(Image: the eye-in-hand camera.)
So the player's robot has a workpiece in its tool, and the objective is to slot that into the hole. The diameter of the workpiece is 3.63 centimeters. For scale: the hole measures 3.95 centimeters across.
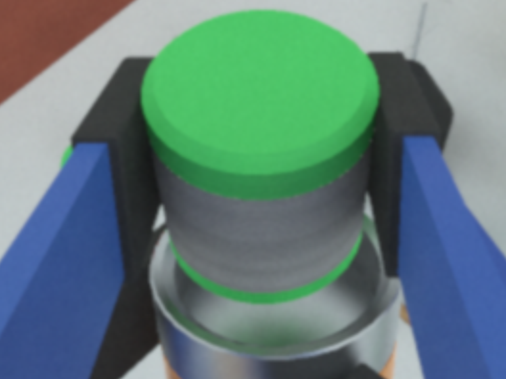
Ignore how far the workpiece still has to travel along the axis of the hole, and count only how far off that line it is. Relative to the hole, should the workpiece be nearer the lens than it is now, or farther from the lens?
Nearer

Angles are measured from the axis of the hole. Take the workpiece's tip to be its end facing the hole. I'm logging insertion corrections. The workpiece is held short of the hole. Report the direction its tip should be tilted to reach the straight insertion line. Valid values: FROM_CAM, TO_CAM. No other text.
TO_CAM

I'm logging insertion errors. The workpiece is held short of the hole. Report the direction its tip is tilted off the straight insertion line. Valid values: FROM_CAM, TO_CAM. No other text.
FROM_CAM

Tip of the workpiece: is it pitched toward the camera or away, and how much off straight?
Away, 13°

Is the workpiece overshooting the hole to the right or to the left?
left
